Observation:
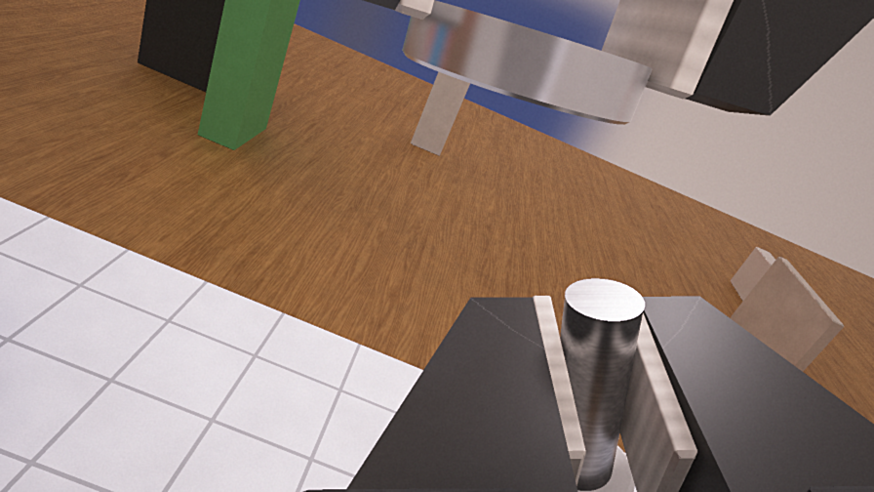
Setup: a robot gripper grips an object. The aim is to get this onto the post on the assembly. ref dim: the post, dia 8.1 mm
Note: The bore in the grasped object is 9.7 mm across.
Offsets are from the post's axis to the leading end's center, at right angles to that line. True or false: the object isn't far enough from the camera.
True

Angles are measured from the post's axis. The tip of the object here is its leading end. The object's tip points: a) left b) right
a

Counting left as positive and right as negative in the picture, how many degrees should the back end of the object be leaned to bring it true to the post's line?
14°

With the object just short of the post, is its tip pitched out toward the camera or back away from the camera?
Out toward the camera

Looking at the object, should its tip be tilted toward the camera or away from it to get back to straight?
away

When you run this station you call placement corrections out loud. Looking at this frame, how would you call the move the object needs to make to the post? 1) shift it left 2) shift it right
2
